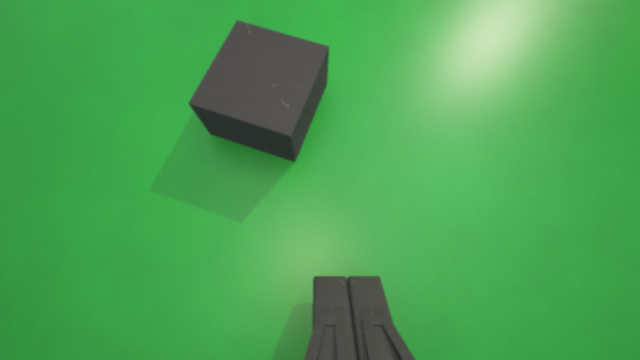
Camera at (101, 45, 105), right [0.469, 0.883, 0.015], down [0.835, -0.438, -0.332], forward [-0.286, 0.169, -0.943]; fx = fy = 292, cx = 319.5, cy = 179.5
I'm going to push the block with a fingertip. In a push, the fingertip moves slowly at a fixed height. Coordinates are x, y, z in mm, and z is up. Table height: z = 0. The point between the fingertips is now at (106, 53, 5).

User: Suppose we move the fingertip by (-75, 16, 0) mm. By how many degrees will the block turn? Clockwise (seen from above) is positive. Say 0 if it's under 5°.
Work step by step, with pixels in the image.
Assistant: The push goes from (346, 284) to (289, 90).
In the image, it goes mostly up.
The center of mass is at (266, 92). Projected to the push's height, it's at (268, 100).
The push's line passes right of the center of mass.
Pushing up, right of the center of mass, turns it counterclockwise.
Answer: -20
